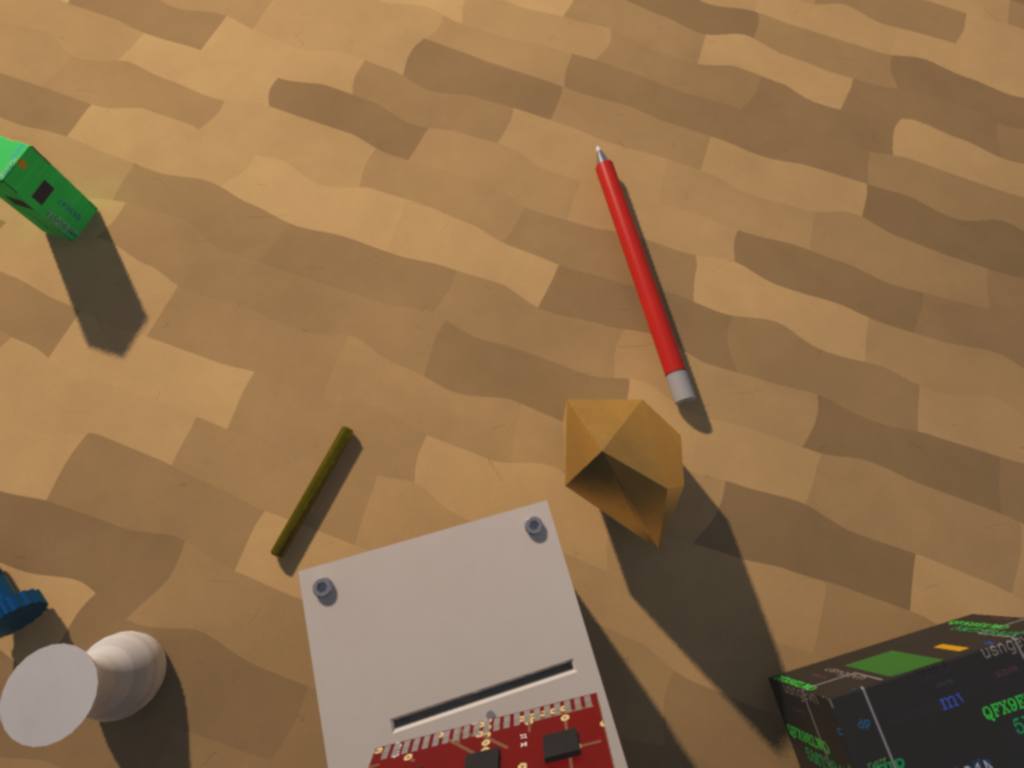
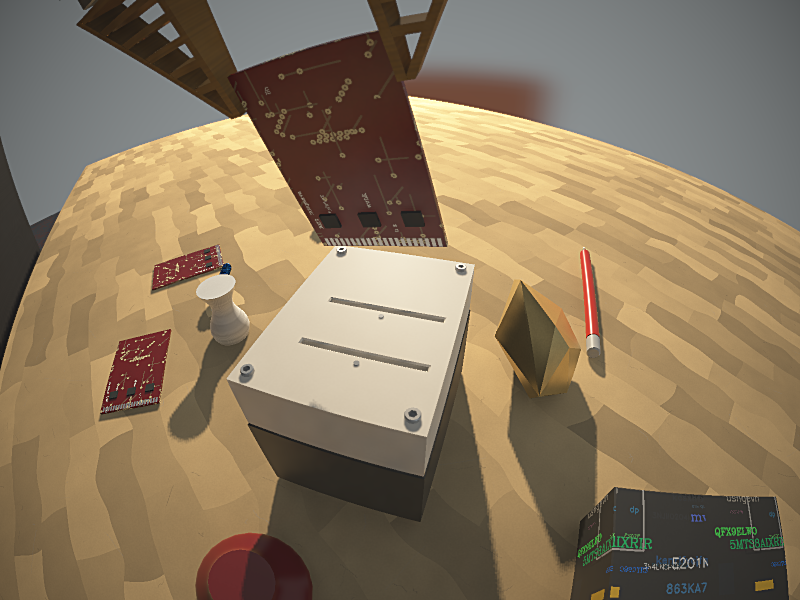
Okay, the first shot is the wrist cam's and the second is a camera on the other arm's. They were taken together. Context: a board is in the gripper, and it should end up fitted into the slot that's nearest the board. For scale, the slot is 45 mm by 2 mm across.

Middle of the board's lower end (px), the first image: (486, 723)
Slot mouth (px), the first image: (485, 694)
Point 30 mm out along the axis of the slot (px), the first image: (485, 726)
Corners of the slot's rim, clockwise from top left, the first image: (392, 720), (571, 661), (574, 670), (394, 730)
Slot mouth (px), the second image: (384, 309)
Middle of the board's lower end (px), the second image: (382, 244)
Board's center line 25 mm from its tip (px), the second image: (356, 186)
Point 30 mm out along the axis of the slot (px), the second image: (381, 237)
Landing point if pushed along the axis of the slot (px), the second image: (385, 309)
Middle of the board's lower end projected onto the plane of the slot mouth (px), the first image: (486, 695)

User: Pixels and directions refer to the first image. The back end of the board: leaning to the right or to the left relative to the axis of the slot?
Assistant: Left

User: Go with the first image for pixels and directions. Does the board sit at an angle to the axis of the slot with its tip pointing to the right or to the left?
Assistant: Right

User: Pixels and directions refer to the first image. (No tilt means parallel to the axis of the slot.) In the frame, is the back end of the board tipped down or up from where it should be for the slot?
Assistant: down

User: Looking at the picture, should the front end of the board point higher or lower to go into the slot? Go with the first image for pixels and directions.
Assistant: lower

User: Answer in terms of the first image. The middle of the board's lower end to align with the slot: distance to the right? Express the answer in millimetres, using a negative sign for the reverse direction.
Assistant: -0.2

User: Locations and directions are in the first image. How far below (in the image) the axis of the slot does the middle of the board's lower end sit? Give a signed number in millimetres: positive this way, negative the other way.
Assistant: 0.0
